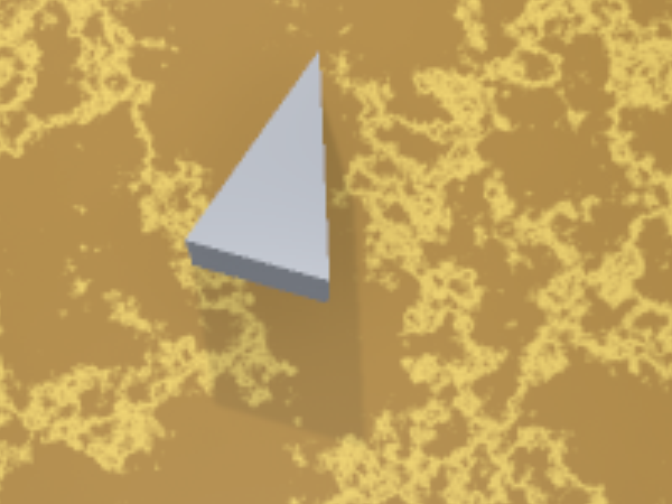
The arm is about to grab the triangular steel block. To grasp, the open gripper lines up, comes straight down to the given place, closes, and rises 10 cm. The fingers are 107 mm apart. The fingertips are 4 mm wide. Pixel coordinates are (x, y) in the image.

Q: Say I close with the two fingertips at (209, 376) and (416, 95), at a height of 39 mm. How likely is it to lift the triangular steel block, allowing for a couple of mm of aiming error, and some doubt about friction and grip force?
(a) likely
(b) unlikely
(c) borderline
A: b
